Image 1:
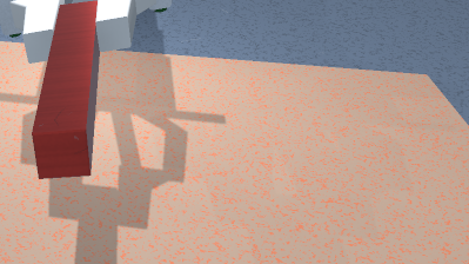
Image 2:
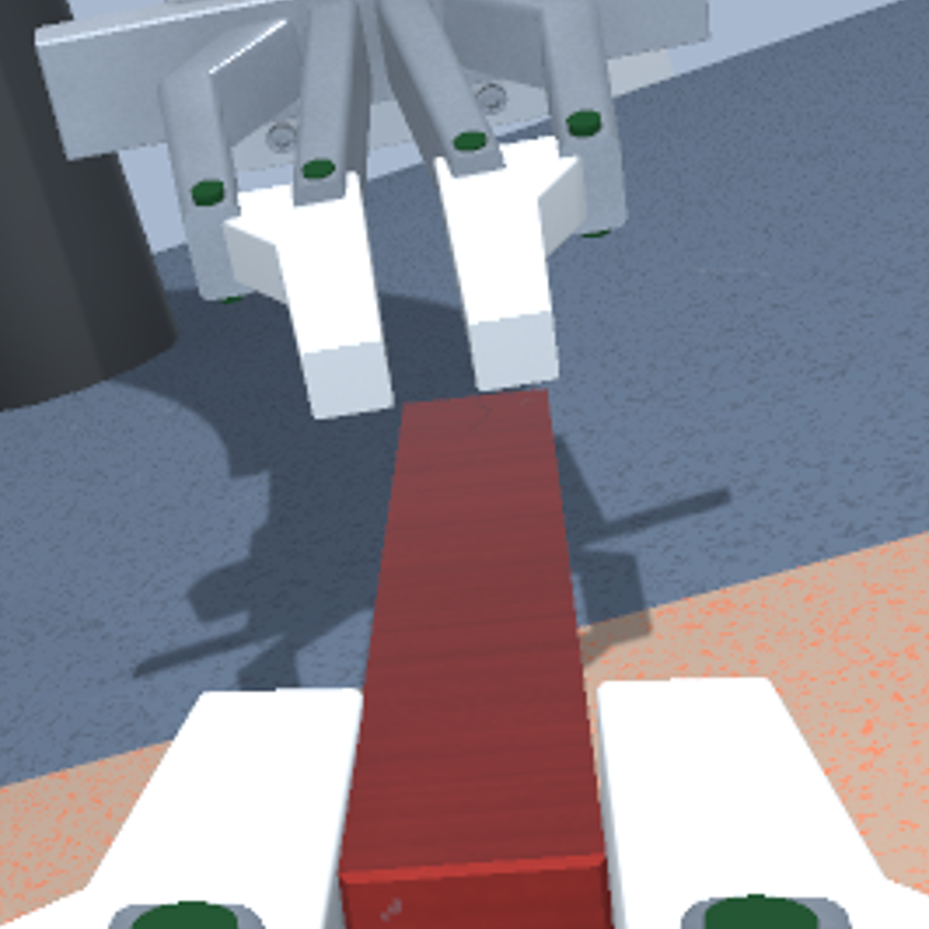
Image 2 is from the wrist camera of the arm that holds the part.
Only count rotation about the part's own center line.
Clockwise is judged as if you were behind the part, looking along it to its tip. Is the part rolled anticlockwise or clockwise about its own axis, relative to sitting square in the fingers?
anticlockwise
